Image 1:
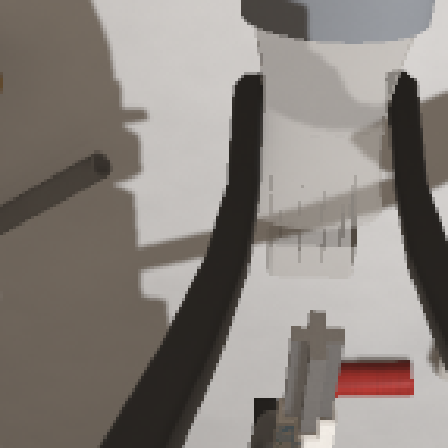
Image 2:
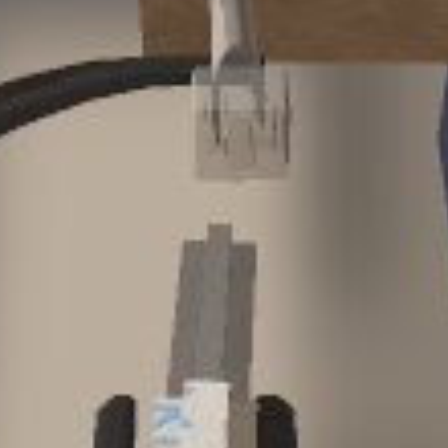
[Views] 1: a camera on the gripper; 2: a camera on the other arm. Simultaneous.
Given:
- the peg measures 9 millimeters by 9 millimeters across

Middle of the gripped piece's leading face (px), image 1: (309, 239)
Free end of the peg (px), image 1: (318, 334)
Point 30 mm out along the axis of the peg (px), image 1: (333, 225)
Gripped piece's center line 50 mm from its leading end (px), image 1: (335, 27)
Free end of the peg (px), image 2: (219, 250)
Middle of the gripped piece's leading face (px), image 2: (241, 145)
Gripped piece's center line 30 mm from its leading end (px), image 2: (232, 22)
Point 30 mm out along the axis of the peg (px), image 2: (231, 98)
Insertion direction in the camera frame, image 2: [-0.07, 0.65, -0.75]
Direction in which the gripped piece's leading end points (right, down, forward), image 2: [0.02, 0.65, -0.76]
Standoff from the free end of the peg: 23.9 mm
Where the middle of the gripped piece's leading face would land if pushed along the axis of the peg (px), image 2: (233, 269)
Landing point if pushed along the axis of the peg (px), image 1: (299, 325)
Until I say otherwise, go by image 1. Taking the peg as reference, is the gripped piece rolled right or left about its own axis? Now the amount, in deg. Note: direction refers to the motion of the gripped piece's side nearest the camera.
0°
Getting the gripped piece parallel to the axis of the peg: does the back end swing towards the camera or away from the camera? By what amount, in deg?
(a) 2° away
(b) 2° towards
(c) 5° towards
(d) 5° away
d
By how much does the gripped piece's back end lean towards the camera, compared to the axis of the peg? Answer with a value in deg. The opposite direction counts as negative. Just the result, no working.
5
